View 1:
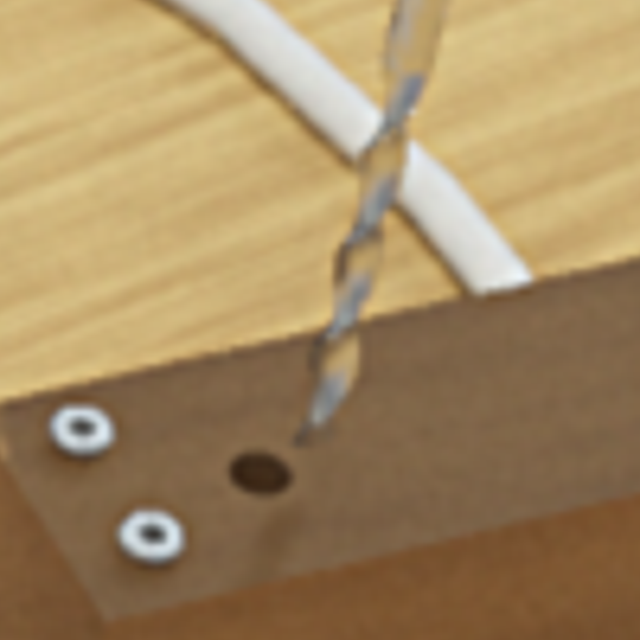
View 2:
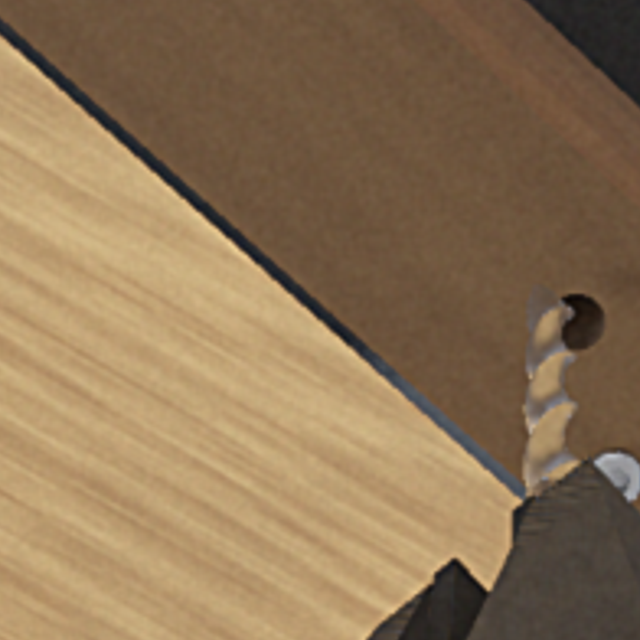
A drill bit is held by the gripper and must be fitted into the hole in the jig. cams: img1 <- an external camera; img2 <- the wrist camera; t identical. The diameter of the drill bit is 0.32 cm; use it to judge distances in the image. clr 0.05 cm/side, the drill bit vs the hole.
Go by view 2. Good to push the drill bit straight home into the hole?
No. Move the drill bit 1.8 mm to the right and 2.6 mm away from the viewer. Then push it straight in.
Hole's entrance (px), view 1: (260, 473)
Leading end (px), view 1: (312, 439)
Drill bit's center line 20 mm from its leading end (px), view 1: (372, 201)
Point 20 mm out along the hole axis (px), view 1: (310, 237)
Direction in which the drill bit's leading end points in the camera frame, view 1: [-0.13, 0.70, 0.70]
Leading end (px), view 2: (549, 302)
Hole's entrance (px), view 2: (576, 322)
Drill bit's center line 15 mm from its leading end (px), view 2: (551, 386)
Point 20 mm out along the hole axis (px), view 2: (586, 447)
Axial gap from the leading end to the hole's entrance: 2.6 mm
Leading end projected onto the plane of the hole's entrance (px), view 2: (549, 289)
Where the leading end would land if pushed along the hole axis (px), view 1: (306, 468)
